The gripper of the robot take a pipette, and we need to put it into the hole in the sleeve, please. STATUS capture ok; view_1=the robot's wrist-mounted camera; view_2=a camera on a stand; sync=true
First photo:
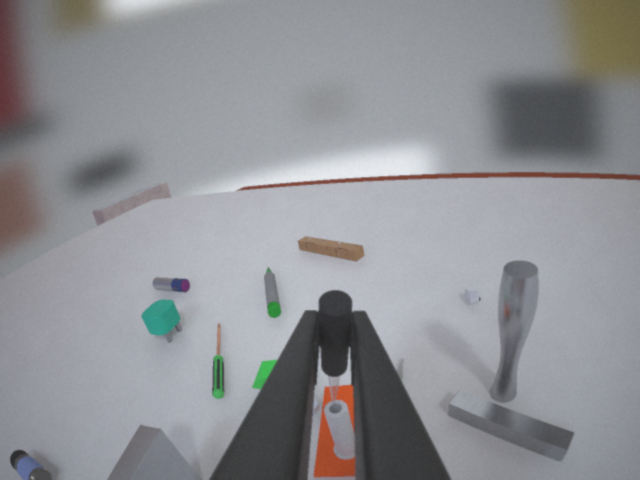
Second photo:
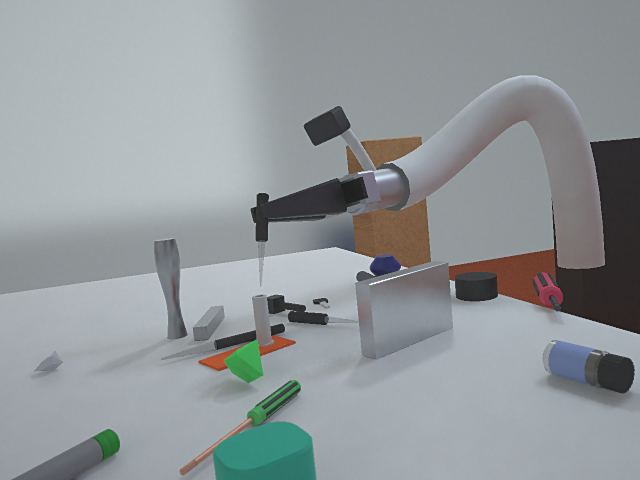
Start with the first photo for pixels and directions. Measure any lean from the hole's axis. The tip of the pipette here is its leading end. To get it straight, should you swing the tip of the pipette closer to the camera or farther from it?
closer
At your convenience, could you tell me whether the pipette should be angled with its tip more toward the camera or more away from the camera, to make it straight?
Toward
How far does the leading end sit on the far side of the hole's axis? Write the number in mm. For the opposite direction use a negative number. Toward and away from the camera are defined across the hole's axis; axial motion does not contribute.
-3.3
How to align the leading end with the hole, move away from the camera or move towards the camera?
away
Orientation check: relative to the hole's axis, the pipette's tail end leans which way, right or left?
right
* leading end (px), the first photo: (333, 403)
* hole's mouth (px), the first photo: (335, 408)
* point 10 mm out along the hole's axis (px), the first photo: (332, 398)
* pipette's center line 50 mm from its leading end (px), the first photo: (334, 361)
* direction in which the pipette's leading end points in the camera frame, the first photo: [0.02, 0.77, 0.64]
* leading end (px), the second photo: (260, 286)
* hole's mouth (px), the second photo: (259, 296)
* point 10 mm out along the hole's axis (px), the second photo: (258, 286)
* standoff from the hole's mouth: 9.1 mm
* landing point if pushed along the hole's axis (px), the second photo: (261, 295)
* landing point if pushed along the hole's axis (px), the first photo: (336, 412)
